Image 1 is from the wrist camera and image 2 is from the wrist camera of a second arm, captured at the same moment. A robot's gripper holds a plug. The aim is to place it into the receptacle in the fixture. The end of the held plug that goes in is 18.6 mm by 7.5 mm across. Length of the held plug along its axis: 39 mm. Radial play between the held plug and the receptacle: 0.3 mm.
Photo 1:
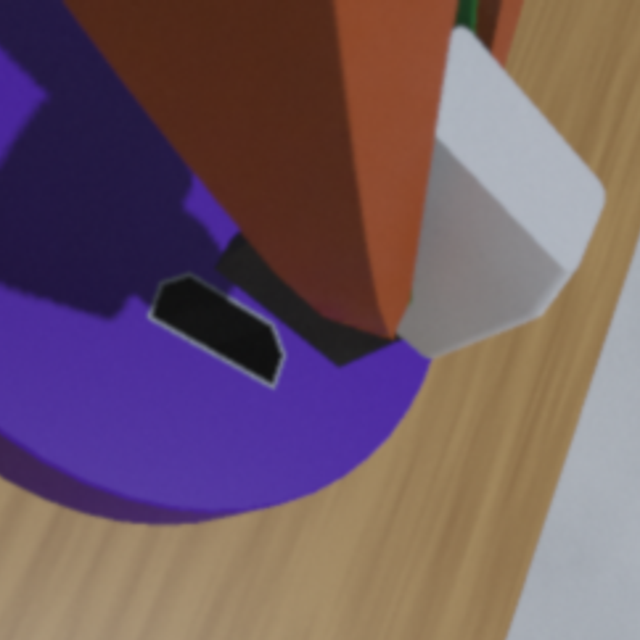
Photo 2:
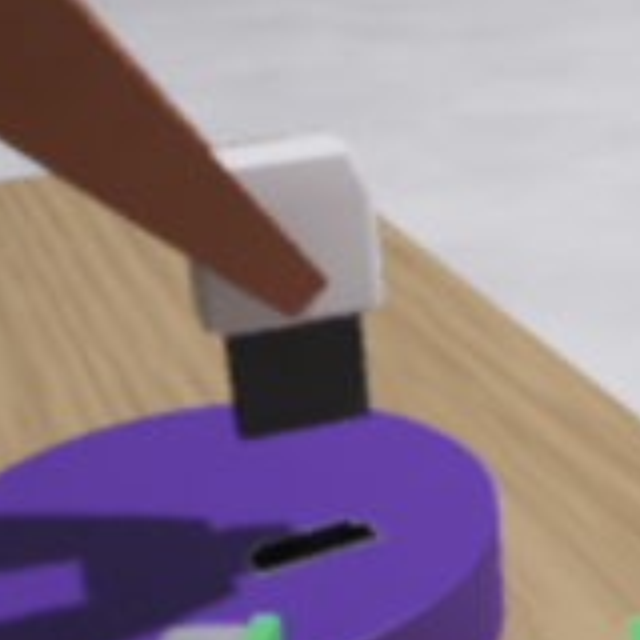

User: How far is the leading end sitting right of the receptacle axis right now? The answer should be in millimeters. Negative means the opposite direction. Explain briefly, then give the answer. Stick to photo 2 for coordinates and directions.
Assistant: Leading end at (301, 419), receptacle at (311, 543)
Gap along the axis ≈ 21.8 mm
Pushed straight in, it lands at (316, 552)
Its miss has a component of 4.0 px right
Scale that way ≈ 6.87 px/mm
Offset = 4.0 / 6.87 = 0.6 mm
So: 0.6

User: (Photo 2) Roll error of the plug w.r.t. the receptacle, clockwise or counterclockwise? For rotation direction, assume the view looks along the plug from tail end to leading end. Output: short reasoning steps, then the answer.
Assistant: Across its leading end, its midline runs from (236, 432) to (364, 406)
Matched to the receptacle, that would run from (238, 436) to (361, 403)
So it's rolled about 8° clockwise
So: Clockwise

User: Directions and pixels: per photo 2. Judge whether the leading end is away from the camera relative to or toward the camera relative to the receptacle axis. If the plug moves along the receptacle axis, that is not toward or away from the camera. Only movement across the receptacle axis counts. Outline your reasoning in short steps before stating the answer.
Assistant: Photo 2: leading end at (301, 419), receptacle at (311, 543)
Photo 1: leading end at (290, 296), receptacle at (223, 326)
Let g be the gap along the axis, d the offset away from photo 2's camera, and s the offset to the right in photo 2
s ≈ 0.6 mm
In photo 2 it looks 17.7 mm out along the axis: 0.87 g + 0.49 d = 17.7
In photo 1 it looks 8.7 mm out along the axis: 0.5 g + 0.84 d + 0.2 s = 8.7
Solving: g = 22.0 mm, d = -2.9 mm
So: Toward
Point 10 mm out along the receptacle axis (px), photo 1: (255, 306)
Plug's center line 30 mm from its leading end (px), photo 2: (278, 220)
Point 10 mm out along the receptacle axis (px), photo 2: (304, 484)
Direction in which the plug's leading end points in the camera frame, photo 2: [0.03, 0.93, 0.38]
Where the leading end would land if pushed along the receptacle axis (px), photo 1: (214, 343)
